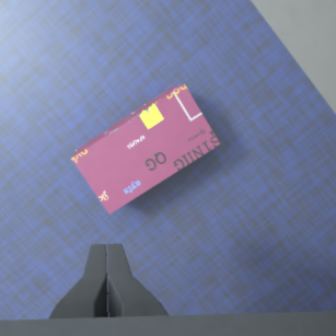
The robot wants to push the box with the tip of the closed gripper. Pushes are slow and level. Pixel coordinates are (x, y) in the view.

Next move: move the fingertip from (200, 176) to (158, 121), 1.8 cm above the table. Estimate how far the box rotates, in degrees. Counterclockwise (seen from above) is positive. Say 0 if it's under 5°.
46
